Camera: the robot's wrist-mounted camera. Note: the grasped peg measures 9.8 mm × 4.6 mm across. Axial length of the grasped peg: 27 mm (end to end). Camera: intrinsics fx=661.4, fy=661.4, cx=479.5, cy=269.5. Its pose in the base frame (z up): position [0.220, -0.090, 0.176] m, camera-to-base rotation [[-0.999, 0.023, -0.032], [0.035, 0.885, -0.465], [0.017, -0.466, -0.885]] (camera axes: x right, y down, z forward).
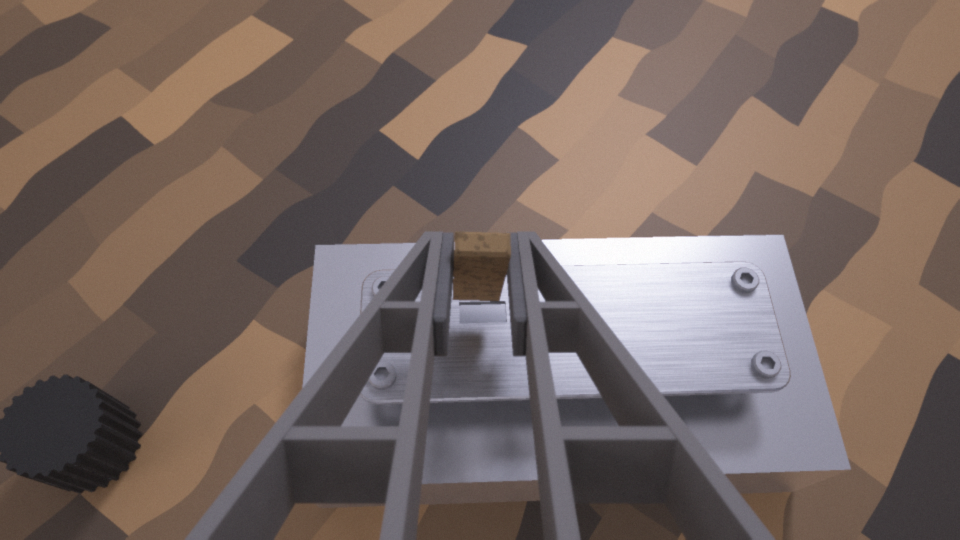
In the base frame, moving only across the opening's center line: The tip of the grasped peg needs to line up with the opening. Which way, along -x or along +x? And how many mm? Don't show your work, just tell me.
1.6 mm -x

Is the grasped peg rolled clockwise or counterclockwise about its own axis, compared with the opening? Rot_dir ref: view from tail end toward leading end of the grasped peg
clockwise

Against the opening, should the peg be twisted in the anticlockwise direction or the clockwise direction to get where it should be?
anticlockwise

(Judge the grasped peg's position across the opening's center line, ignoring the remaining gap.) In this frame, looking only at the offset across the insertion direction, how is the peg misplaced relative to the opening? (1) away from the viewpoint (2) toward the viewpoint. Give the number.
1

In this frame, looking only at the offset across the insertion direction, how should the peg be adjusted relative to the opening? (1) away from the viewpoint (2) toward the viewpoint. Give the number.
2

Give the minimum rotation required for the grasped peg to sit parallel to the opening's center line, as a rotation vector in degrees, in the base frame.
[8, 2, 0]

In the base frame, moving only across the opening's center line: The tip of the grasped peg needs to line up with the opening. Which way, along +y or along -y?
+y

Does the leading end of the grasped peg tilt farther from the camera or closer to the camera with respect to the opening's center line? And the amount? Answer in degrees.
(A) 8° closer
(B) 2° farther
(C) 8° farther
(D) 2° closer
C

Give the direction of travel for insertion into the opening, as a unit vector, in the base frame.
[0.00, 0.00, -1.00]

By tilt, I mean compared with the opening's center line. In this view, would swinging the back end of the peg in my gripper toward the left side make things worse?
No

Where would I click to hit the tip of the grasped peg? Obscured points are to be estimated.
[476, 291]

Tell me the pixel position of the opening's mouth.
[482, 312]

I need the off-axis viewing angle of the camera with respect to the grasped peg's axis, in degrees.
18

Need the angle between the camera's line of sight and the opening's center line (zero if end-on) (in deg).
24

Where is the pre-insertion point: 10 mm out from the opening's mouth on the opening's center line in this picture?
[483, 292]

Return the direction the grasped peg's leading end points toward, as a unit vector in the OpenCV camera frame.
[-0.05, 0.34, 0.94]

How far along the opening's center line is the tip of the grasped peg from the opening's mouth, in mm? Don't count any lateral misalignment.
8.6 mm

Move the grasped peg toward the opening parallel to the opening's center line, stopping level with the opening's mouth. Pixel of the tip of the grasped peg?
[475, 308]

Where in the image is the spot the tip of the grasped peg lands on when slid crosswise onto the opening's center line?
[483, 295]

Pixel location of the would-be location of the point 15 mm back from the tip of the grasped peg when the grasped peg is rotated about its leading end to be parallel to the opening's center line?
[477, 256]
